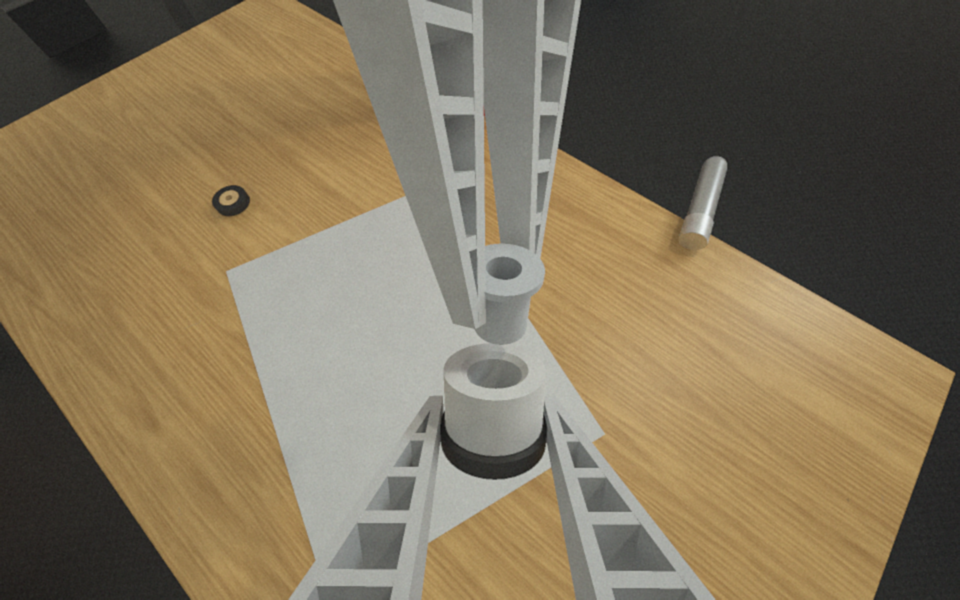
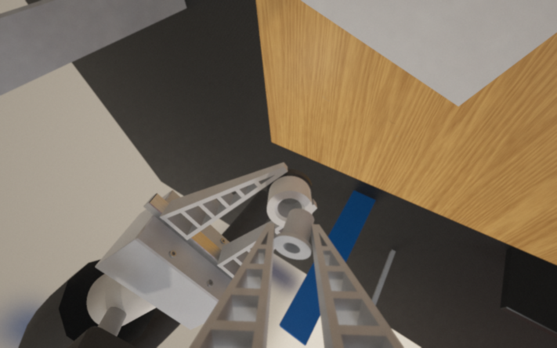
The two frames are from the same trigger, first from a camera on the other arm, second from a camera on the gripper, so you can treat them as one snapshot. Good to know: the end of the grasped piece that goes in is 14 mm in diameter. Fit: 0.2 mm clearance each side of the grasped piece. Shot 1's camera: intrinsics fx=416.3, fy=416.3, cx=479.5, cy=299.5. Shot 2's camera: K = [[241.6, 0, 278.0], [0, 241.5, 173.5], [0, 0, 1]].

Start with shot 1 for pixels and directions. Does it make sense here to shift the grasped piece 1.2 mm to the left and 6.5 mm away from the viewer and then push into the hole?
No. That move goes the wrong way. Tilt the grasped piece's rear end 20° away from the viewer, pivoting on its leading end. Shift the grasped piece 1.2 mm to the left and 6.5 mm toward the viewer. Then push it straight in.

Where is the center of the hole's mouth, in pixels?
[494, 368]

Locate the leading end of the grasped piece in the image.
[500, 324]

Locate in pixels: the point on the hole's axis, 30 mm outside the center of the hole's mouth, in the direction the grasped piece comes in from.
[496, 258]

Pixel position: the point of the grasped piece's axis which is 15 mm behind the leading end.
[503, 281]

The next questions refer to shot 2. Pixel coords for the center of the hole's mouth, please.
[289, 210]

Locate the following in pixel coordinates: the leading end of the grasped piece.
[301, 217]

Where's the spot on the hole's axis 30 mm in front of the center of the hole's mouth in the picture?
[289, 249]

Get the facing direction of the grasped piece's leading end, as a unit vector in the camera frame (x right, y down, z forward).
[0.31, -0.64, 0.71]

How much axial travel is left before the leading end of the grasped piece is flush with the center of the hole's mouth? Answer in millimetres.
9.6 mm

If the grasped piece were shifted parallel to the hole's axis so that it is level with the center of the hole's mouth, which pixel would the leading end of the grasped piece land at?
[300, 206]

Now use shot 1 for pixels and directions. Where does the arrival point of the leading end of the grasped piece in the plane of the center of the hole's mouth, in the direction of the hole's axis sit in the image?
[499, 355]

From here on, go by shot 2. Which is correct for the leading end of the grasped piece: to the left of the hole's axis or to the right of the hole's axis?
right
